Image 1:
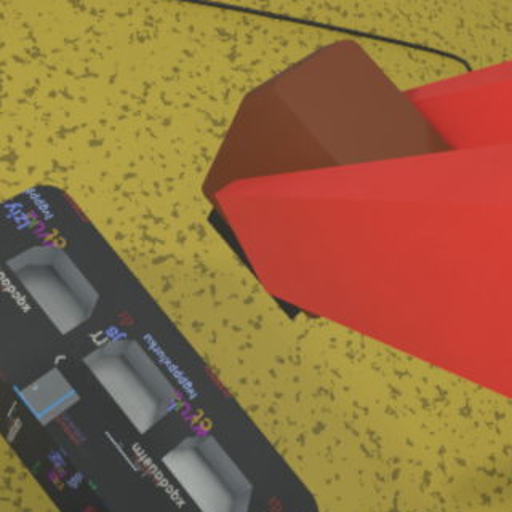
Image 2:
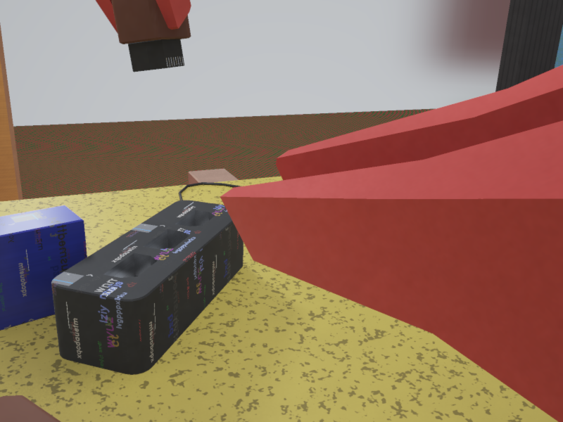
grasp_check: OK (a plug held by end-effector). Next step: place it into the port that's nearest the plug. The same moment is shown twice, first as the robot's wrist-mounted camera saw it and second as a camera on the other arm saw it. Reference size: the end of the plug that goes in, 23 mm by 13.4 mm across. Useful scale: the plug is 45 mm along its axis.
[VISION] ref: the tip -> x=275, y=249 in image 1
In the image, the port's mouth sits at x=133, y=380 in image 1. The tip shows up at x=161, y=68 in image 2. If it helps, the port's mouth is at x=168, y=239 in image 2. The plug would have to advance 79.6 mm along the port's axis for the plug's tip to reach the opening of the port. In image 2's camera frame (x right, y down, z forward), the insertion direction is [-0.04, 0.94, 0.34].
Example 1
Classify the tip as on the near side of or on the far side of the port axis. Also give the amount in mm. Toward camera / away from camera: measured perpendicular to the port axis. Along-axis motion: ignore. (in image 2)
4.5 mm to the near side
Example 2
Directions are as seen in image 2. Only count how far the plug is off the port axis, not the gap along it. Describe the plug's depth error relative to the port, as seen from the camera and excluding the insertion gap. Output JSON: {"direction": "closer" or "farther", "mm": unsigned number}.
{"direction": "closer", "mm": 4.5}
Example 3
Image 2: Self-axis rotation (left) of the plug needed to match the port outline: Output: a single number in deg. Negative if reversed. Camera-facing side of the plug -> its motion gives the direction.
0.0
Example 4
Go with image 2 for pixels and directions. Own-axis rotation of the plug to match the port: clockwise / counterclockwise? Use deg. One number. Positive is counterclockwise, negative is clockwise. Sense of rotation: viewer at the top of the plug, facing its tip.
0.0
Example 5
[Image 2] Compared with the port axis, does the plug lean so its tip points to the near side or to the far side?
near side
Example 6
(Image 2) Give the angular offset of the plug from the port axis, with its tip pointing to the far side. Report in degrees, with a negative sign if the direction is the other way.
-5.1
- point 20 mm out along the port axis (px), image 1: x=156, y=352
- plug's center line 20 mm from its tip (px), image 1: x=311, y=202
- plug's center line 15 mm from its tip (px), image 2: x=155, y=31
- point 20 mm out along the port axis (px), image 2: x=167, y=199
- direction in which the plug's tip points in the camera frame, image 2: [0.11, 0.95, 0.28]
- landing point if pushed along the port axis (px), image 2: x=167, y=243
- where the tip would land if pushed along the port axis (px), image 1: x=149, y=388
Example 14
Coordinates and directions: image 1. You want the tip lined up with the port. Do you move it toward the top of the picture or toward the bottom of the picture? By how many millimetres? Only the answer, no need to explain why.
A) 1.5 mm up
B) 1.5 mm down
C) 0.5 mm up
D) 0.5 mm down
A
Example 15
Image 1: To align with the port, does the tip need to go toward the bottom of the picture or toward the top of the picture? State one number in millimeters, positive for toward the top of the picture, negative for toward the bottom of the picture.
1.5
